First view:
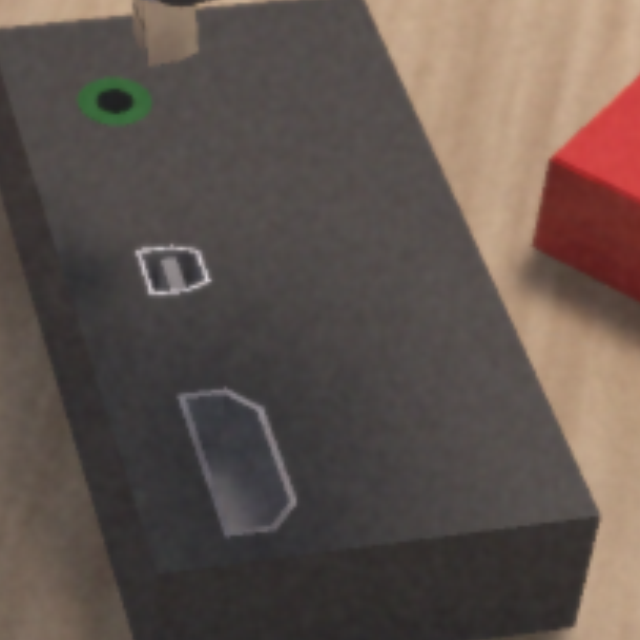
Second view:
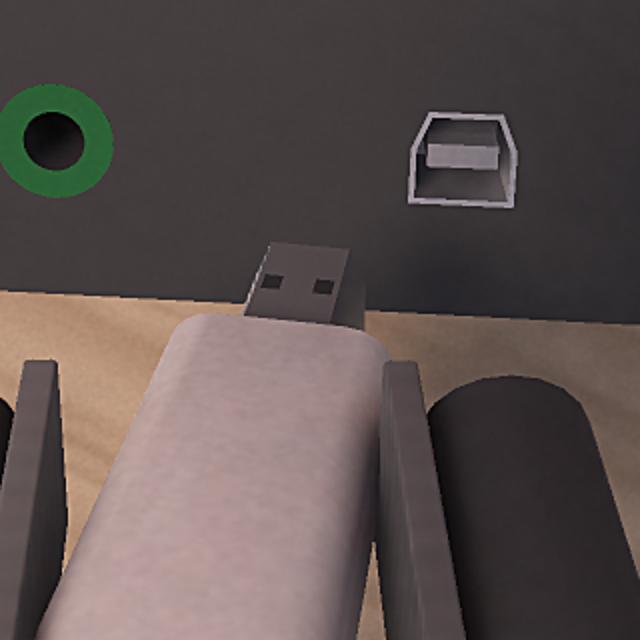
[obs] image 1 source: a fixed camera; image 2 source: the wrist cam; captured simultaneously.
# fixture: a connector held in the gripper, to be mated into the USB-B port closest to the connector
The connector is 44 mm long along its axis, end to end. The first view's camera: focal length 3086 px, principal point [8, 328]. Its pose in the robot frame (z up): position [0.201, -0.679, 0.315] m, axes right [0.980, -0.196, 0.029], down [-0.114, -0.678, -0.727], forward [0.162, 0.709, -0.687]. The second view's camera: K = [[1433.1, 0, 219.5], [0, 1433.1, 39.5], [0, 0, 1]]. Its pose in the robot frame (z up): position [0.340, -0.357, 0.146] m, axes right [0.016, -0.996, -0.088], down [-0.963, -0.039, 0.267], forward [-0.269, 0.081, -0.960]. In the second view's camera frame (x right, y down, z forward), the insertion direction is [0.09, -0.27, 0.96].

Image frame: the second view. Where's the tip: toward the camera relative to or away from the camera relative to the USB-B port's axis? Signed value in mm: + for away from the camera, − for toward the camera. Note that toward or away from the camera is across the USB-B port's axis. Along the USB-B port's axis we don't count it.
-1.8
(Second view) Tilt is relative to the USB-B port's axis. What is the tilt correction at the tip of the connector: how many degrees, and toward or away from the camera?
5° away from the camera
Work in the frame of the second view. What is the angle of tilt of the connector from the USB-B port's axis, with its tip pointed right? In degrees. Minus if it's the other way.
8
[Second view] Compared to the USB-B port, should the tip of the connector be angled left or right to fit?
Left.
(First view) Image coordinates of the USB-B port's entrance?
[173, 269]
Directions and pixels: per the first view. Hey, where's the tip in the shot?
[167, 48]
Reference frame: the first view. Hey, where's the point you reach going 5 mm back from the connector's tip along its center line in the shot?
[165, 17]
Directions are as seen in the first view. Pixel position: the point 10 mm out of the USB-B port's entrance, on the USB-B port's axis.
[178, 216]
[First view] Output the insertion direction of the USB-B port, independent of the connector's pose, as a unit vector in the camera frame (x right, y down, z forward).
[-0.03, 0.73, 0.69]
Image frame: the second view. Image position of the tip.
[310, 288]
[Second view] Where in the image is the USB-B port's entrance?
[463, 159]
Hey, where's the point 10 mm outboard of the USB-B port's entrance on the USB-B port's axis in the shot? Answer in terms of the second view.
[472, 200]
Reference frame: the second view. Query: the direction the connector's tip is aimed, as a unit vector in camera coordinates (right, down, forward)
[0.21, -0.35, 0.91]
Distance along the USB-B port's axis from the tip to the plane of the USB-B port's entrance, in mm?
29.2 mm
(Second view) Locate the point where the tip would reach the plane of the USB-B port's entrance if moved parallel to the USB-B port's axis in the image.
[319, 150]
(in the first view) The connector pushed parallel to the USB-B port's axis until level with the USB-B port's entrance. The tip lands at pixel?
[154, 208]
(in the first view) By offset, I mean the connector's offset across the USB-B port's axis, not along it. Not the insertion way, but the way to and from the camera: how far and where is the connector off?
12.6 mm too far from the camera
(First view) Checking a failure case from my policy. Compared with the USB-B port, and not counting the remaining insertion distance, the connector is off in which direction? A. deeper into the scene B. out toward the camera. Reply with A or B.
A
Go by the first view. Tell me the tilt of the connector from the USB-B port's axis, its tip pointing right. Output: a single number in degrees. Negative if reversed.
7
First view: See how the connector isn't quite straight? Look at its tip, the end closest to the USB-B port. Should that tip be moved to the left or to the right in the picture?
Left
